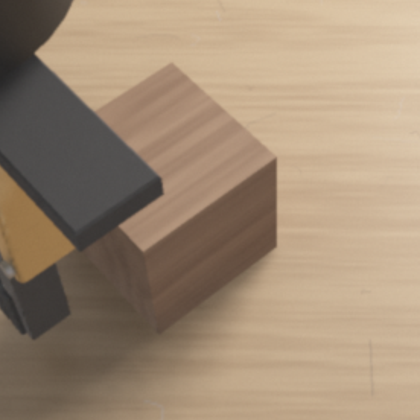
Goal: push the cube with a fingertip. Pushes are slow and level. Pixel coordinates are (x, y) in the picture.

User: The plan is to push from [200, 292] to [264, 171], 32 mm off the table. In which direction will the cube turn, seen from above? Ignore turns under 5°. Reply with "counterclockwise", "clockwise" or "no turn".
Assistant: counterclockwise
